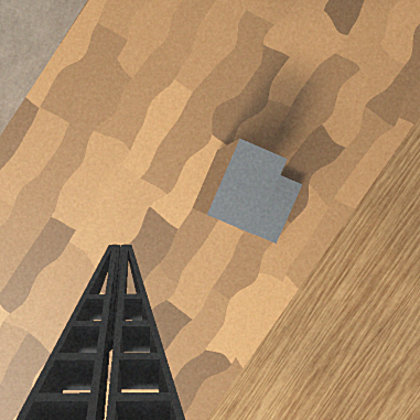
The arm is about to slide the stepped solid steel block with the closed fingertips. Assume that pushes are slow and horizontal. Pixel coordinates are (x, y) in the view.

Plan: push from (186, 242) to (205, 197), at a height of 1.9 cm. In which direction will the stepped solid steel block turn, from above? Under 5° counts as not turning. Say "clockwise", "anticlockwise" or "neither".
clockwise

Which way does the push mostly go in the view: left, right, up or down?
up
